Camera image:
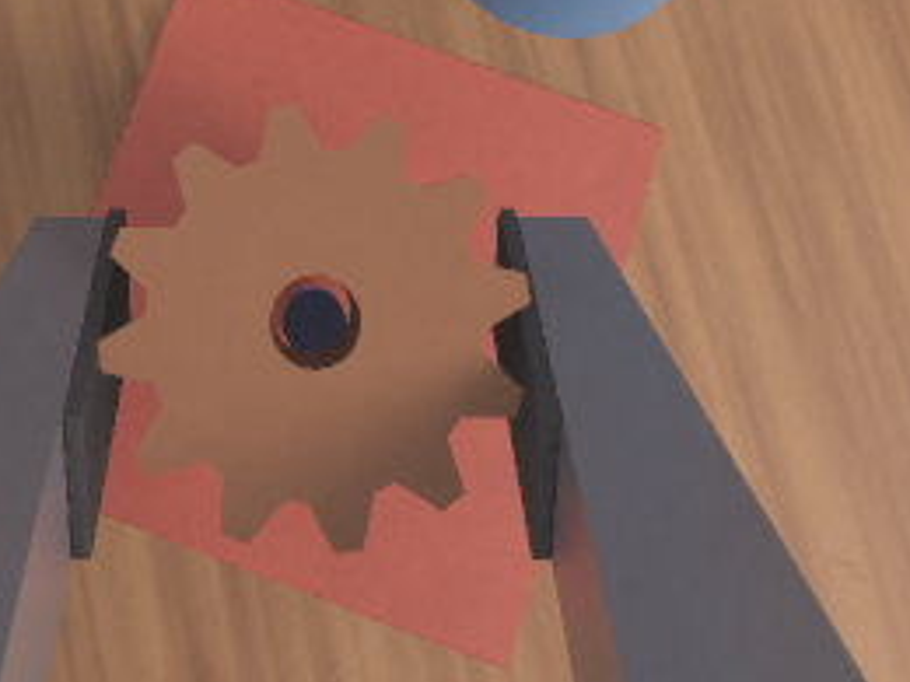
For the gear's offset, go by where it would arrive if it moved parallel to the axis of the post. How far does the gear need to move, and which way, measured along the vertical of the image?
1 mm toward the bottom
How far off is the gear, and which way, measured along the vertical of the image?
1 mm toward the top
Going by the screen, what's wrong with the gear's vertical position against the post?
It's high
